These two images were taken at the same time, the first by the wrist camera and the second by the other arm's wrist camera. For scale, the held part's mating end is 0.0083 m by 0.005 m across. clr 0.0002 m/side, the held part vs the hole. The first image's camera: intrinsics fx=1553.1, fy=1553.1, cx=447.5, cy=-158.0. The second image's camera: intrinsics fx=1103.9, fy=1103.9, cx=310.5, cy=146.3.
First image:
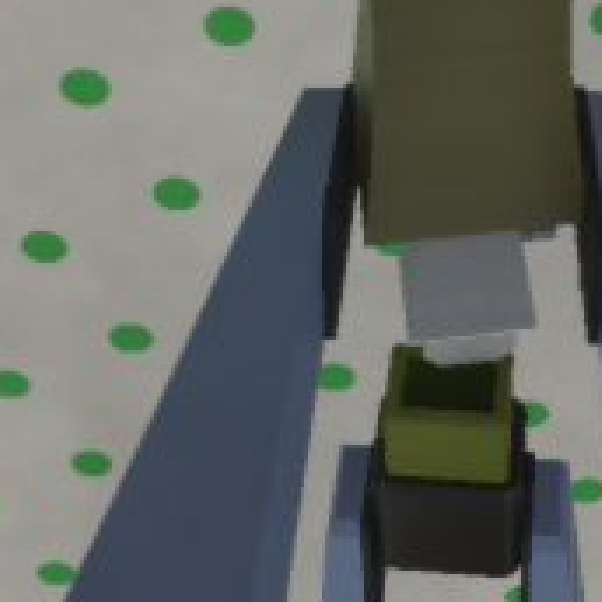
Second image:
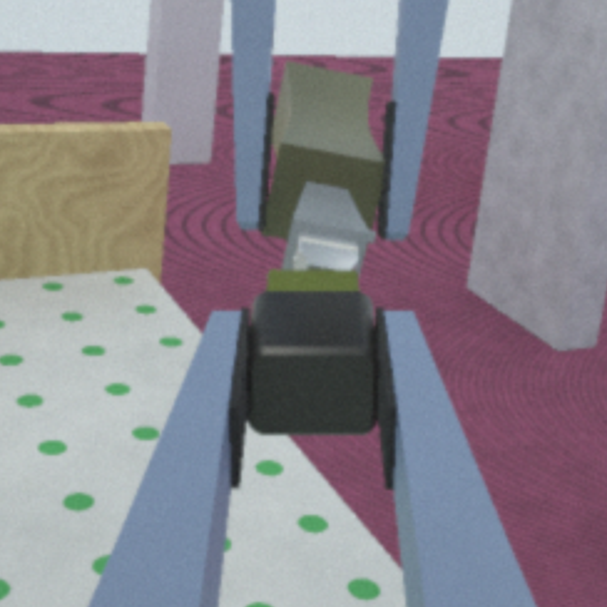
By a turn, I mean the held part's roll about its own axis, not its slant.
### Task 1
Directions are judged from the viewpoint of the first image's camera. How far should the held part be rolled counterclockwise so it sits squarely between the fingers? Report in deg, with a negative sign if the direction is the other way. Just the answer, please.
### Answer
-7.8

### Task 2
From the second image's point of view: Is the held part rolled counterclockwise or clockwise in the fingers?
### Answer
Clockwise

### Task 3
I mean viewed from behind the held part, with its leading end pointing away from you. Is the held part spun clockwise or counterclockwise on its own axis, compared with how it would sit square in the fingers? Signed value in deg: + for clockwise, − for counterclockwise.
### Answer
-7.8

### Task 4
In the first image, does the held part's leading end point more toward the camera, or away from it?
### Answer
Away
